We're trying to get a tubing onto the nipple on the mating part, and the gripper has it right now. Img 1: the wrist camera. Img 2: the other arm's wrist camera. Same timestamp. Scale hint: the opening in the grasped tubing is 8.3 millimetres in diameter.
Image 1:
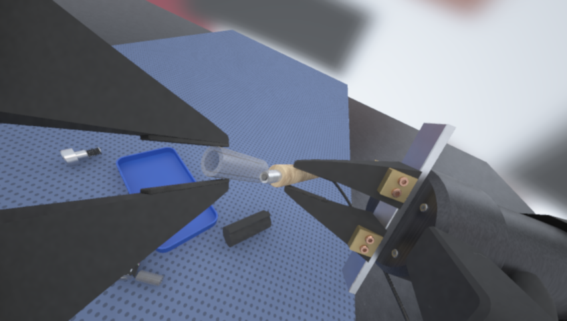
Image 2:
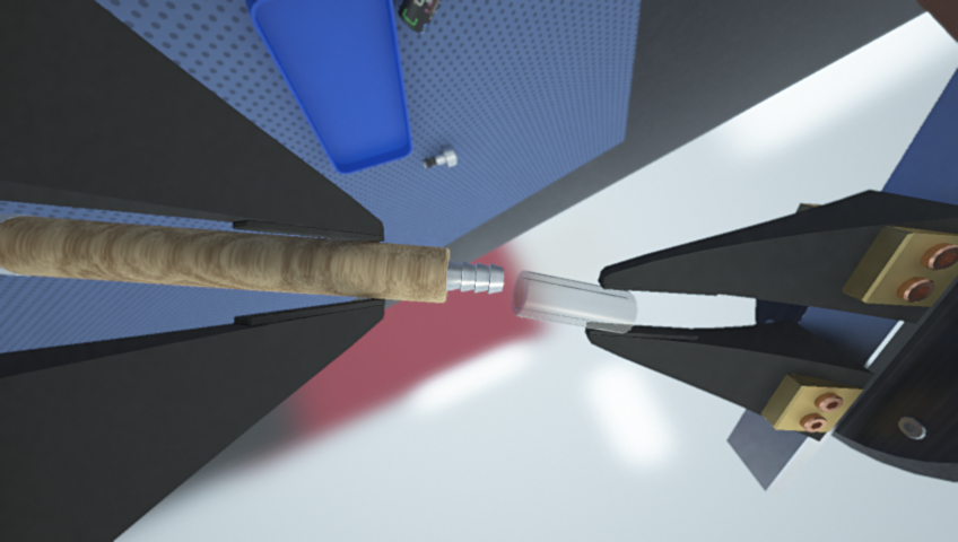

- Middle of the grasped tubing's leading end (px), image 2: (519, 292)
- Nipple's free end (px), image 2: (502, 279)
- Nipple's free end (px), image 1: (264, 177)
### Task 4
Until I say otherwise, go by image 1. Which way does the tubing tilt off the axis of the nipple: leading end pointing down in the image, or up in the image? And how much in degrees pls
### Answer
9° down
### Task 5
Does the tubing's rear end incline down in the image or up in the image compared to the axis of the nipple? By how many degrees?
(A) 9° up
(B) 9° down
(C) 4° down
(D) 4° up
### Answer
A
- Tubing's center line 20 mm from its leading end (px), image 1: (232, 165)
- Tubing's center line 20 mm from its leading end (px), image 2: (587, 305)
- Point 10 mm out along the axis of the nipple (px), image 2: (539, 281)
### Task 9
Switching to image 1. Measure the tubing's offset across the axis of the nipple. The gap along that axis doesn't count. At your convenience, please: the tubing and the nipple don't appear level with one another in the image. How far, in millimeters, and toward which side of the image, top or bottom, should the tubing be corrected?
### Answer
Toward the bottom, 3.5 mm
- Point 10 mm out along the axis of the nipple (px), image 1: (253, 178)
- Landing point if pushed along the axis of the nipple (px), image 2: (500, 291)
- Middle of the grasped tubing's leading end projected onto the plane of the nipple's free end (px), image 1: (264, 170)
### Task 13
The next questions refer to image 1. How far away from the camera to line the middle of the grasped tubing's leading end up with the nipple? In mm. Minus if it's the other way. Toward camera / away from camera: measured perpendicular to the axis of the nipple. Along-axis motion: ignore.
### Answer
0.5
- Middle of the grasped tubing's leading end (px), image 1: (259, 171)
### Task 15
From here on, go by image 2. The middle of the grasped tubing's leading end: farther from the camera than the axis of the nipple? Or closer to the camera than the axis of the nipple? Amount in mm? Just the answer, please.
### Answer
1.6 mm farther
